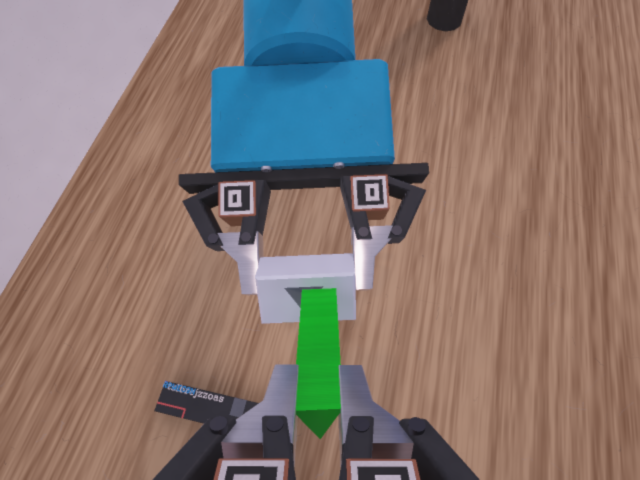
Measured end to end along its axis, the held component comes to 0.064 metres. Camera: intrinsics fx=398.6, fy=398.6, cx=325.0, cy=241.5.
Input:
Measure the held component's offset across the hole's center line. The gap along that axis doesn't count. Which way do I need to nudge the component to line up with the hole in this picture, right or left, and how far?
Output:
Left, 6.7 mm

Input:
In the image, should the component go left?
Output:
Yes
